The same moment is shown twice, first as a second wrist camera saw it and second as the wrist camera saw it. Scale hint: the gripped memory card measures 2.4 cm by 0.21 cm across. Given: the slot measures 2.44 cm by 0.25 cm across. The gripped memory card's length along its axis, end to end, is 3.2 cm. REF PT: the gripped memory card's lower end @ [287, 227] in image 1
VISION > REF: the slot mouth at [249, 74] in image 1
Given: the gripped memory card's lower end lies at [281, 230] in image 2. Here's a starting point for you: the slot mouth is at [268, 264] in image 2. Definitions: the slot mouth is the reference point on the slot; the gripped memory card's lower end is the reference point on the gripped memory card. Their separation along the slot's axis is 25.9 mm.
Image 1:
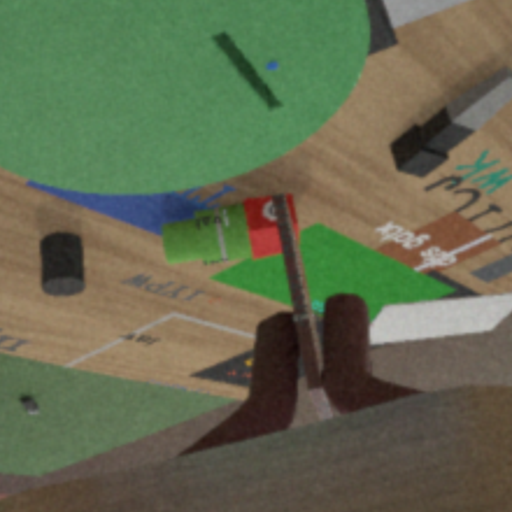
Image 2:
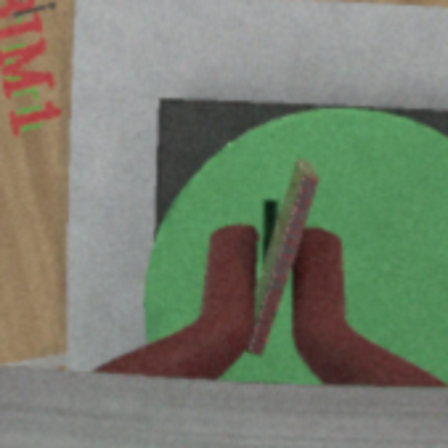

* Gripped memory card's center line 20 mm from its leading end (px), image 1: [308, 336]
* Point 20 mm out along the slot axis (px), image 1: [267, 168]
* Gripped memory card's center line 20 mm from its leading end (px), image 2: [282, 251]
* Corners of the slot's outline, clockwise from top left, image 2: [264, 200], [277, 201], [271, 325], [259, 325]
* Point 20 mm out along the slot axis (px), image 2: [267, 285]
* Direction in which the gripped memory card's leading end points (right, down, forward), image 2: [0.04, -0.05, 1.00]
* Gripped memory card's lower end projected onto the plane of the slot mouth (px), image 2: [280, 210]
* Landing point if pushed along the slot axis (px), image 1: [263, 106]

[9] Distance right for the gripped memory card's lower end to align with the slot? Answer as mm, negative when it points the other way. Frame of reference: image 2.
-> -2.2

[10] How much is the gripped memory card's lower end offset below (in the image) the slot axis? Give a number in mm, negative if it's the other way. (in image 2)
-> -10.3

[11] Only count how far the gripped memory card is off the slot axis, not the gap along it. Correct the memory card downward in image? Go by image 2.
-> Yes

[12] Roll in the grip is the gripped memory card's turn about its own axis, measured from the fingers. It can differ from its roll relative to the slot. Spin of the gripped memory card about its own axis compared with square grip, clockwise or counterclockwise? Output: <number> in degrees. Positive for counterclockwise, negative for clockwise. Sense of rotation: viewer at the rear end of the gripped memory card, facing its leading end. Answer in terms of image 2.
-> -14.8

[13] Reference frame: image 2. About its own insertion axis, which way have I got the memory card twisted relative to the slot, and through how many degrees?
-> Clockwise, through 14.8 degrees.

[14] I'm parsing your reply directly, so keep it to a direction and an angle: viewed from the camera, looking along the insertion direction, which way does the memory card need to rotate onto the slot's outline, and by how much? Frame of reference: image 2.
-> counterclockwise 14.8°
